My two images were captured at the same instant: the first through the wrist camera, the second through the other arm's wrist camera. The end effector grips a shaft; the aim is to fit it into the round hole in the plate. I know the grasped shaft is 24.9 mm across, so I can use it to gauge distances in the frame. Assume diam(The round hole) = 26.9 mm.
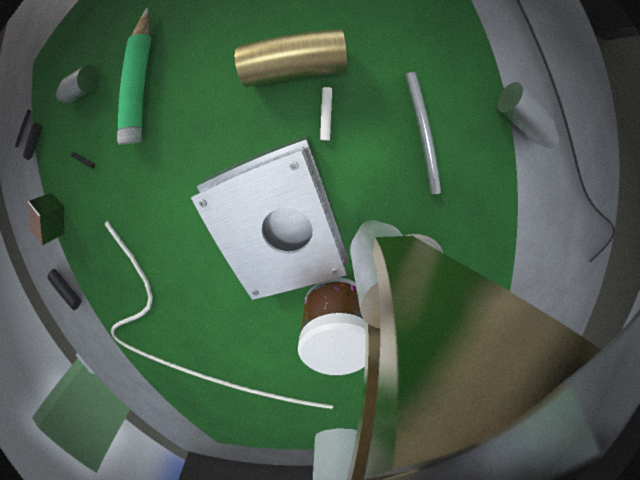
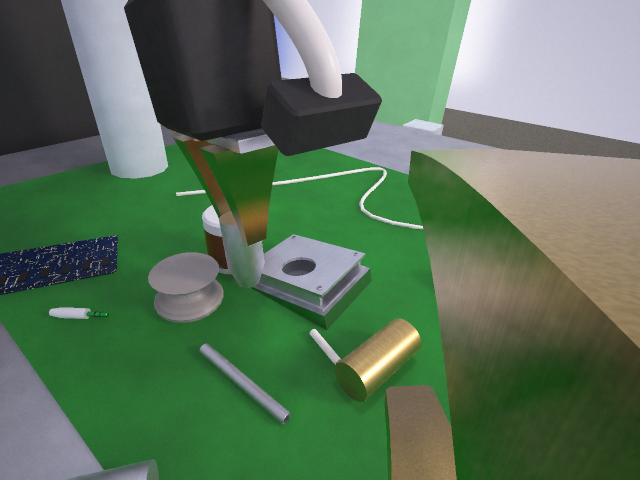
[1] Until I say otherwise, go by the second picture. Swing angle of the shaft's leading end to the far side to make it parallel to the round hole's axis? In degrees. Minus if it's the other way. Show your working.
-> If it were straight, the shaft would be seen about 57° from end-on
It's seen about 56° from end-on
Its rear end leans 57 - 56 = 1° to the near side, so its leading end points to the far side
=> -1
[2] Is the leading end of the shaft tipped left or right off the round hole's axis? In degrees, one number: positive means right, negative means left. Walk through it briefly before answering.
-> Leading end at (248, 281)
30 mm back along its center line: (243, 244)
If it were straight, that would be at (241, 244)
The difference has a component of 1.9 px right
At about 1.54 px/mm, that's 1.9 / 1.54 = 1.2 mm
Its rear end leans asin(1.2 / 30) = 2° that way, so its leading end points left
=> -2
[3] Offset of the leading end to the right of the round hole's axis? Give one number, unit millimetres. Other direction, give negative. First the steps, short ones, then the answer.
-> Leading end at (248, 281), round hole at (298, 266)
Gap along the axis ≈ 6.8 mm
Pushed straight in, it lands at (250, 289)
Its miss has a component of 51.2 px left
Scale that way ≈ 1.35 px/mm
Offset = 51.2 / 1.35 = 37.9 mm
=> -37.9
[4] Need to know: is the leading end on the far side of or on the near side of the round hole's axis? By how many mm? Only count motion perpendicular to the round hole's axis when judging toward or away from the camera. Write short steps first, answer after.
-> The second picture: leading end at (248, 281), round hole at (298, 266)
The first picture: leading end at (372, 233), round hole at (286, 231)
Let g be the gap along the axis, d the offset away from the second picture's camera, and s the offset to the right in the second picture
s ≈ -37.9 mm
In the second picture it looks -6.6 mm out along the axis: 0.85 g + 0.53 d + 0.04 s = -6.6
In the first picture it looks -8.3 mm out along the axis: 0.48 g + 0.86 d - 0.15 s = -8.3
Solving: g = 6.4 mm, d = -19.8 mm
=> 19.8 mm to the near side
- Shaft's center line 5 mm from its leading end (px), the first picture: (373, 238)
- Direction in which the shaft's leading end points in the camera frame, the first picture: [0.01, -0.47, 0.88]
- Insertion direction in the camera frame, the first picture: [-0.02, -0.50, 0.87]
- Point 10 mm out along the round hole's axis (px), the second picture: (297, 255)
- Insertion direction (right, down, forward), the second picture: [0.07, 0.88, 0.47]
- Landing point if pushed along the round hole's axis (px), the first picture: (369, 227)
